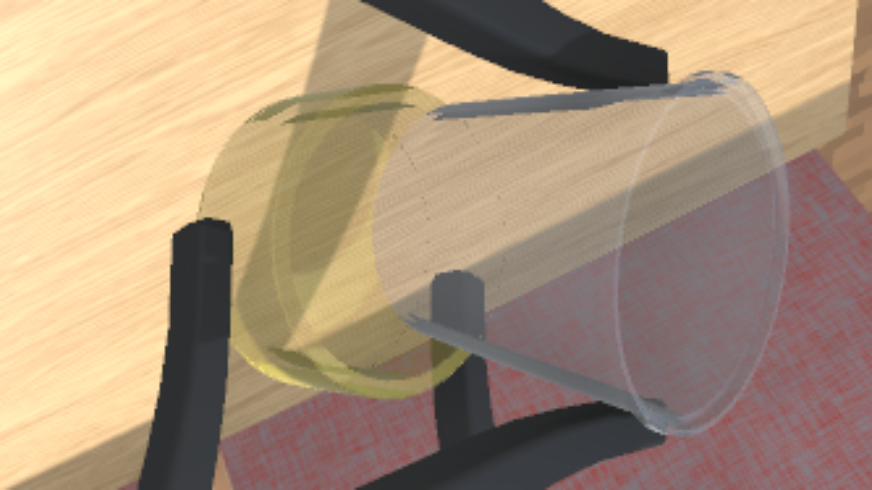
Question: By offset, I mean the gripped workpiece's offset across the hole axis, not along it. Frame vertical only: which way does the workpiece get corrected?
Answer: Toward the bottom
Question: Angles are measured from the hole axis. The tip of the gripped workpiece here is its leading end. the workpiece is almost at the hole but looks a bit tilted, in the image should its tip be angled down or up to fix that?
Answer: its tip should be angled down.
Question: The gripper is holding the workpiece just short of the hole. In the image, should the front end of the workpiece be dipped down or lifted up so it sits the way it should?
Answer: down
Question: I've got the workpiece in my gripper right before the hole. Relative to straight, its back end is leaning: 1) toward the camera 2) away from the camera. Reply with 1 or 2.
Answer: 2
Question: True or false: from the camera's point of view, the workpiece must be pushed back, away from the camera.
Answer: False
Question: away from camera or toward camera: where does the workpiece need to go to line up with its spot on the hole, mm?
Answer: toward camera, 3 mm
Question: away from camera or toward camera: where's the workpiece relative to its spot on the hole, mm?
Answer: away from camera, 3 mm
